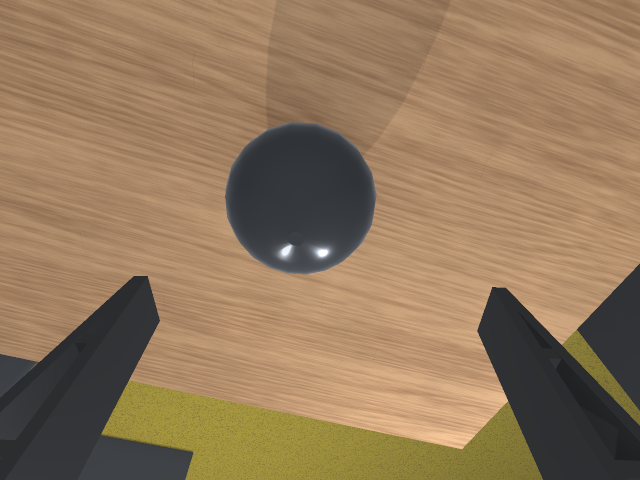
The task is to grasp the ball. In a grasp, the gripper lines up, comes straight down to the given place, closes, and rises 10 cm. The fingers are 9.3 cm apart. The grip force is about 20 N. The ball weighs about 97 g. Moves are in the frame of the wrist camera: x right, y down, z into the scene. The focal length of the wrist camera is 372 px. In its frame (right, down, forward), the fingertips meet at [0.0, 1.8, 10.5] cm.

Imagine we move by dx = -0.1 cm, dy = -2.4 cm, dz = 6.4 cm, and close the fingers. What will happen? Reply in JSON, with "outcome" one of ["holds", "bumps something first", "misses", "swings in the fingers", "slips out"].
{"outcome": "holds"}

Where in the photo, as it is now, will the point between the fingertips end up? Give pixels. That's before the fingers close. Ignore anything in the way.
[316, 227]

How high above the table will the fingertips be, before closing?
4.2 cm
